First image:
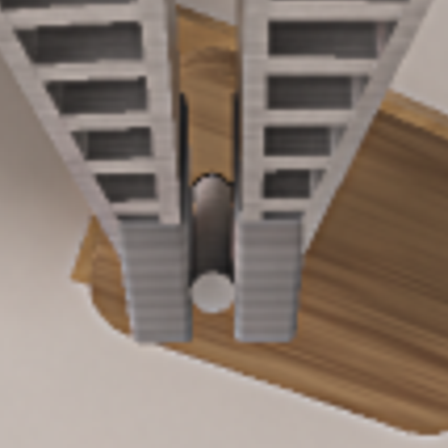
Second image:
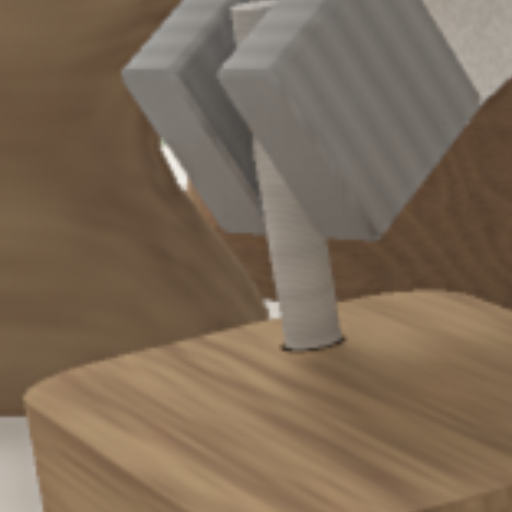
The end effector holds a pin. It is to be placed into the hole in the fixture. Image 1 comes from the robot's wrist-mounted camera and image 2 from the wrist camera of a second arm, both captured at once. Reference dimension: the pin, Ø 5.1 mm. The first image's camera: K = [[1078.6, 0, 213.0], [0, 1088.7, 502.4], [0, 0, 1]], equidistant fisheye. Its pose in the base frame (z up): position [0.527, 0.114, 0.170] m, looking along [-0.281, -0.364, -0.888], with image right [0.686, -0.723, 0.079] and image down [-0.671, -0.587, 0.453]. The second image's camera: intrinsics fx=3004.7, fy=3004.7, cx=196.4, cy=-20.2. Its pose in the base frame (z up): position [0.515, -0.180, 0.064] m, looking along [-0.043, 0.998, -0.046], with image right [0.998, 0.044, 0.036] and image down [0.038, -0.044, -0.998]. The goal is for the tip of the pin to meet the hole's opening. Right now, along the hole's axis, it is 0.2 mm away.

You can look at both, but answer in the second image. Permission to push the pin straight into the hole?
Yes. It's lined up and straight, so push it straight in.
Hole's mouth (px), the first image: [212, 192]
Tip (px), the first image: [212, 193]
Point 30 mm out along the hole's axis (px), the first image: [212, 289]
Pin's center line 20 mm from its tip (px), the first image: [212, 253]
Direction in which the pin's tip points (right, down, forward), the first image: [0.00, -0.62, 0.79]
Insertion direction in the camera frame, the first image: [0.00, -0.62, 0.79]
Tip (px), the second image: [313, 341]
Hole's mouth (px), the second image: [313, 342]
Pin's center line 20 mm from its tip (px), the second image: [278, 122]
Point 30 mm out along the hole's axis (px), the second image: [260, 12]
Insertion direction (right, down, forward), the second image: [0.16, 0.98, 0.12]
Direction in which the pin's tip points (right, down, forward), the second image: [0.16, 0.98, 0.11]
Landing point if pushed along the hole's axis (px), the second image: [313, 342]
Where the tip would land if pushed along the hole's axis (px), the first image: [212, 192]
